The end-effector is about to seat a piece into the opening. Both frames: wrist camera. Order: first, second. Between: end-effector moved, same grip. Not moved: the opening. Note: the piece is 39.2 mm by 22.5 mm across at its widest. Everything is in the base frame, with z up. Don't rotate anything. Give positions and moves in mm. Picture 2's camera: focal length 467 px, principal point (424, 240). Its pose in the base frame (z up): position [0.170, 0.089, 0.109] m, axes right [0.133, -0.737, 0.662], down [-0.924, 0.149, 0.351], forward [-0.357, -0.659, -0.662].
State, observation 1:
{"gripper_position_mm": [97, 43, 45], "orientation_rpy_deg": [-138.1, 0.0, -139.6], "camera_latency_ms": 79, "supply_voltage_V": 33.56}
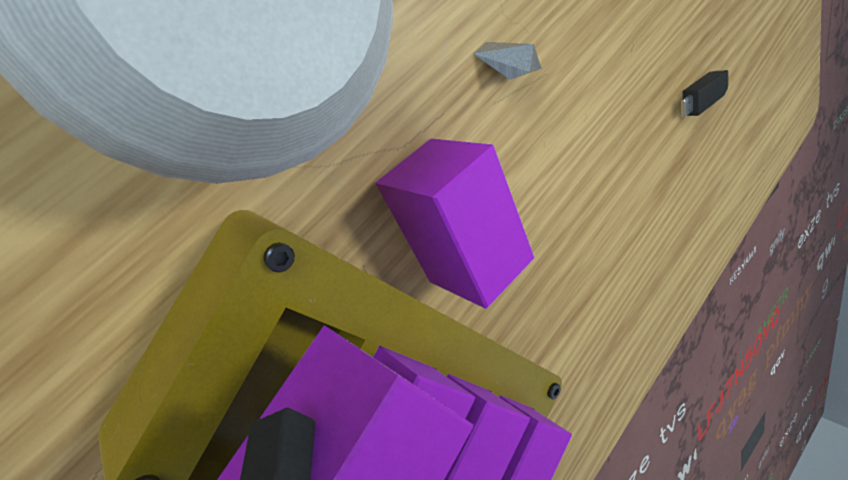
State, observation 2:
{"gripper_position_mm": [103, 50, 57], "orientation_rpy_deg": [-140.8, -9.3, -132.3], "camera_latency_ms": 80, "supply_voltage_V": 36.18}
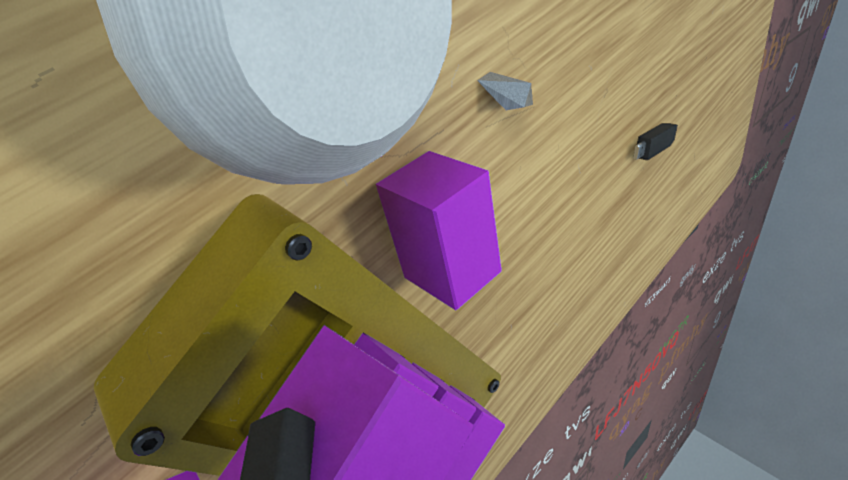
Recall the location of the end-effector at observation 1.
[97, 43, 45]
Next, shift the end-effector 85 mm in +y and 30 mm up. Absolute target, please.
[103, 135, 87]
